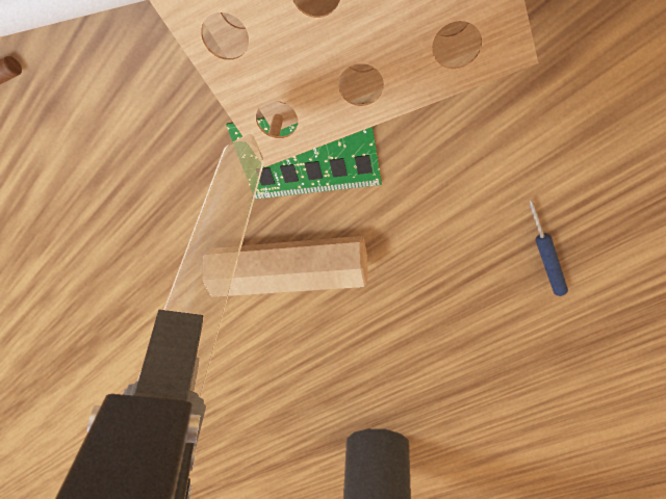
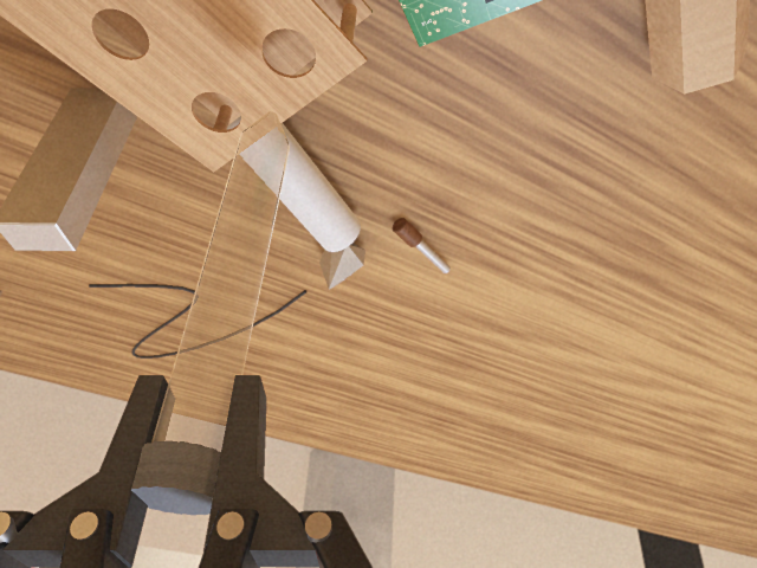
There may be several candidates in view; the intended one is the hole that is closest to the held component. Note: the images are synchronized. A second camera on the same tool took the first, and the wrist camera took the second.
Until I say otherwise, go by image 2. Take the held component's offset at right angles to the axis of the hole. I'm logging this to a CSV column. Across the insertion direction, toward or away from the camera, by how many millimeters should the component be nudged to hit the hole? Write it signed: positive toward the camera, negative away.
8
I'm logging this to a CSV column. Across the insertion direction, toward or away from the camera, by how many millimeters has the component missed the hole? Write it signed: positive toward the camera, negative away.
-8
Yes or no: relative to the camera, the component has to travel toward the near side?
Yes
